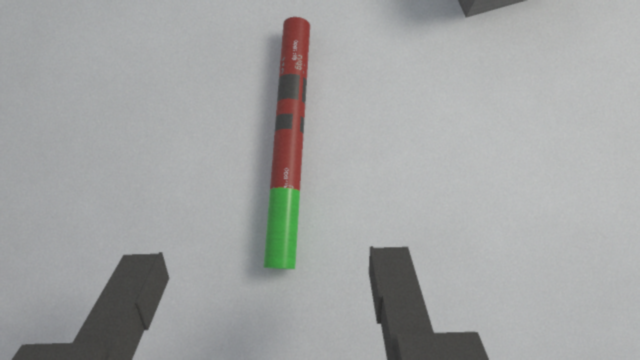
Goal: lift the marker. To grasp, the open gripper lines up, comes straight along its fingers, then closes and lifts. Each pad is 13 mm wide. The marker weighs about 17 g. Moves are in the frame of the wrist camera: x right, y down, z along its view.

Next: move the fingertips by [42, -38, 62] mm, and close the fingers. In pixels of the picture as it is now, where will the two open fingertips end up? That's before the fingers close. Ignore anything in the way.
[287, 169] and [433, 165]

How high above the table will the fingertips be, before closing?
10 mm

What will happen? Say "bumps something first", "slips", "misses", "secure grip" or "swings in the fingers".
bumps something first

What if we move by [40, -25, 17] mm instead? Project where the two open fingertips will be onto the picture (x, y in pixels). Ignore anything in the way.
[275, 197] and [459, 192]

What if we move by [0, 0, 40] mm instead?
[196, 248] and [359, 243]

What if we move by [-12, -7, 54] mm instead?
[182, 230] and [334, 226]

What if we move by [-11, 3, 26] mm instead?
[162, 260] and [337, 255]

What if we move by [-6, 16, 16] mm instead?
[165, 295] and [350, 290]

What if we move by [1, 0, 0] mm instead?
[170, 265] and [372, 259]

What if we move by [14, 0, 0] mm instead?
[203, 265] and [405, 259]
